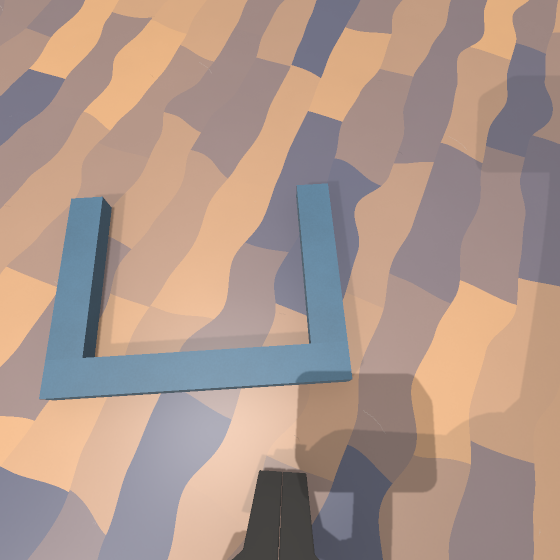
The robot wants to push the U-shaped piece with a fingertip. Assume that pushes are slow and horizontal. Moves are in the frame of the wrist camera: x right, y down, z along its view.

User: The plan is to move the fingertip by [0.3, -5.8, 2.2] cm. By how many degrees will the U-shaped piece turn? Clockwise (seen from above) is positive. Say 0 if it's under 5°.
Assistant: -16
